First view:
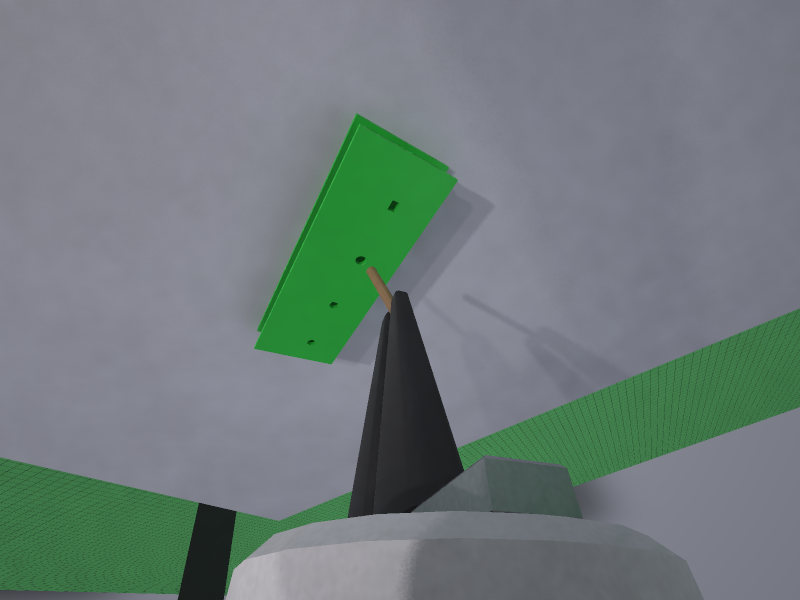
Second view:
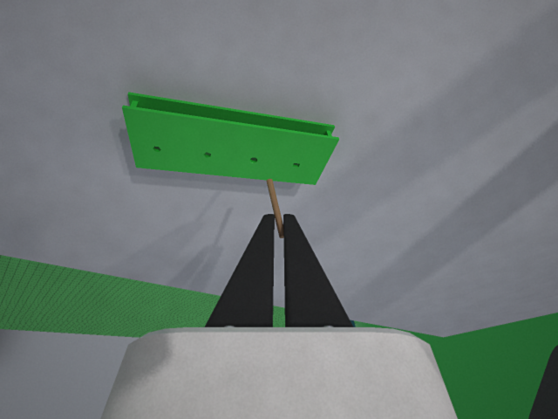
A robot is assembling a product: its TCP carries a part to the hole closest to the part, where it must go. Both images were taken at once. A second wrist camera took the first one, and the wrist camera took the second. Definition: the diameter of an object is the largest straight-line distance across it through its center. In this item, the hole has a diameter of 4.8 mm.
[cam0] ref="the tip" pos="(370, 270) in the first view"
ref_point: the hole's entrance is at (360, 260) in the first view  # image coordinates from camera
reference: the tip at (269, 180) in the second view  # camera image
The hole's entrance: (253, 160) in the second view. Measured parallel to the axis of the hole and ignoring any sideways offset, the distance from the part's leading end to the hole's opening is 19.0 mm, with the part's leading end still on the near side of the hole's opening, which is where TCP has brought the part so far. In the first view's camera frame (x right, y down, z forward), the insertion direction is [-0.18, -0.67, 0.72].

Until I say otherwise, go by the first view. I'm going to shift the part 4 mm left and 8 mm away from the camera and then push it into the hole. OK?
Not yet. Tilt the part's back end 12° left and 3° away from the camera, pivoting on its tip. Then make that move, and guide it straight in.
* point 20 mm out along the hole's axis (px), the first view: (365, 288)
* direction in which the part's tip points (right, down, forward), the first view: [-0.38, -0.59, 0.71]
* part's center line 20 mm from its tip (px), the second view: (275, 207)
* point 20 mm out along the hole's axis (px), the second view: (255, 182)
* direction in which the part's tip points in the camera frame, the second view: [-0.21, -0.88, 0.42]
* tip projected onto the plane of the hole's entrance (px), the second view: (267, 159)
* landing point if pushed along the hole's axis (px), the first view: (366, 244)
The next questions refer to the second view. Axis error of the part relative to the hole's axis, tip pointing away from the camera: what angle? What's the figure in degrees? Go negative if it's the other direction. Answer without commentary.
-11
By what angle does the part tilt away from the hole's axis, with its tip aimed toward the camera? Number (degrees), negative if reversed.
+11
